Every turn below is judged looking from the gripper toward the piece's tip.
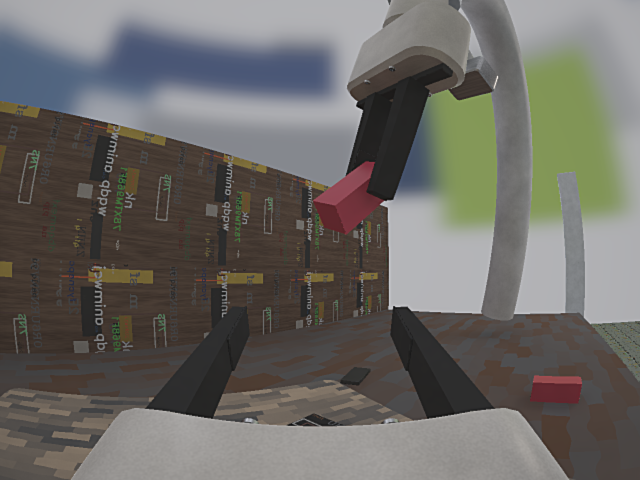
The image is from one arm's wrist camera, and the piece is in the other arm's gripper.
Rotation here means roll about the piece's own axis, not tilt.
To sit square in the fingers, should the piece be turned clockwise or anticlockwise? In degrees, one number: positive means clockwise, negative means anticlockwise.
14
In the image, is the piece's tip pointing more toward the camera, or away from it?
Toward
